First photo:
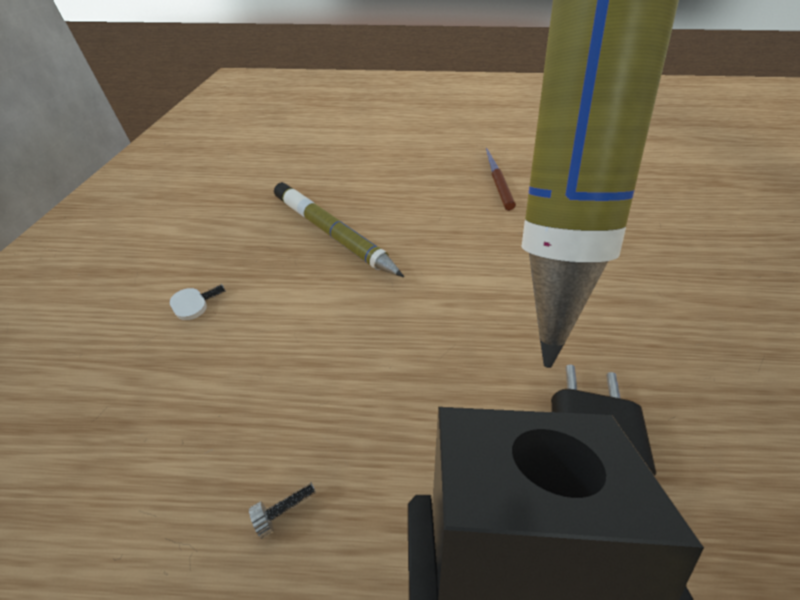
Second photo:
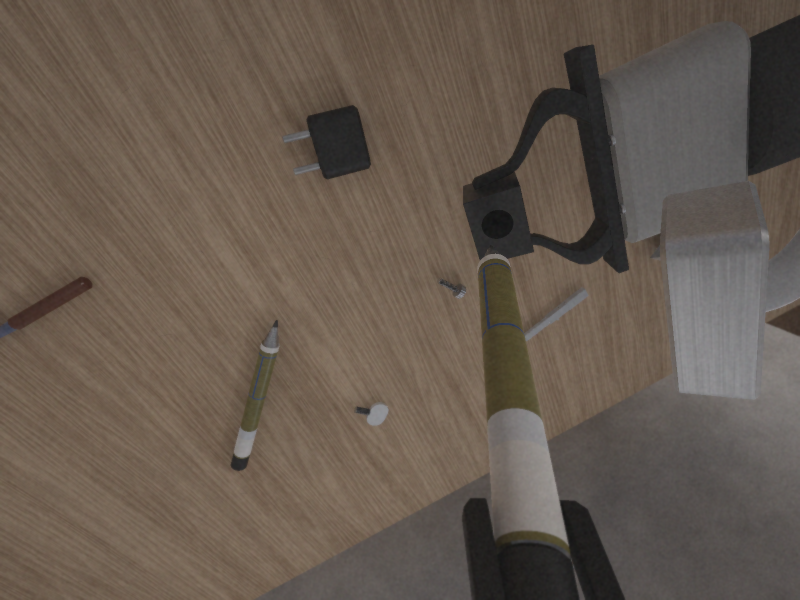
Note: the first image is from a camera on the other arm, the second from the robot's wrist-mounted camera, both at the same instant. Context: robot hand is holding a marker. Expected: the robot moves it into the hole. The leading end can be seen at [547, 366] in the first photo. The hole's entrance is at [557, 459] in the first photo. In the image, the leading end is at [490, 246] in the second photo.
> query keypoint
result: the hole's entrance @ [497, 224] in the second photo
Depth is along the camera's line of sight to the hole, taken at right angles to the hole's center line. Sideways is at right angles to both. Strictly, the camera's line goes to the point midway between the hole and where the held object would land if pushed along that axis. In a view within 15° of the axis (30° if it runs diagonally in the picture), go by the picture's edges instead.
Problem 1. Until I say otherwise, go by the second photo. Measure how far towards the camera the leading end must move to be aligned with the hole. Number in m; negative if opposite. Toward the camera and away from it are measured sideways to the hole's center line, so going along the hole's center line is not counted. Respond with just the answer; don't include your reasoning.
+0.0031
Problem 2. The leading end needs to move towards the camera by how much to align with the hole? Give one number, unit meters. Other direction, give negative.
+0.0031
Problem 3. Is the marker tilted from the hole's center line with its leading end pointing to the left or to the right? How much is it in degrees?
0 degrees
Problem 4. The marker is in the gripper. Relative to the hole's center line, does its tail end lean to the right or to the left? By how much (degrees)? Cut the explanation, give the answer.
0 degrees
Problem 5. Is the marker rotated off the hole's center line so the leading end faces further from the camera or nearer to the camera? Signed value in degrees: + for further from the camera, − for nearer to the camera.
-1
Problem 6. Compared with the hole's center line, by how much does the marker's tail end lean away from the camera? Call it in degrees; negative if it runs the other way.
+1
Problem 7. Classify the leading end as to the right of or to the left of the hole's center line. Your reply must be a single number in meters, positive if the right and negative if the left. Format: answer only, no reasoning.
-0.0044
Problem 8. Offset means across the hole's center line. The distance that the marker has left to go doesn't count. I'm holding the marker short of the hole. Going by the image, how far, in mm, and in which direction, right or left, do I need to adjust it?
4.4 mm, right
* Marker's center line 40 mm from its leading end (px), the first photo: [595, 94]
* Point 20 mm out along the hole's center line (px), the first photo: [580, 358]
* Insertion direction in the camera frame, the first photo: [-0.01, 0.92, 0.38]
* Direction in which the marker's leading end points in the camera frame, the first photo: [0.00, 0.92, 0.38]
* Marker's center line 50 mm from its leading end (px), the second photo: [499, 310]
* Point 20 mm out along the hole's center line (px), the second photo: [500, 242]
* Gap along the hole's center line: 0.0156 m
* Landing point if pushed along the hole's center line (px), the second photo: [489, 232]
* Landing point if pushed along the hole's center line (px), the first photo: [533, 438]
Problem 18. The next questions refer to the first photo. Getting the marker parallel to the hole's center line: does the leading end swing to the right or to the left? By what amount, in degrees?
Left, 1 degree
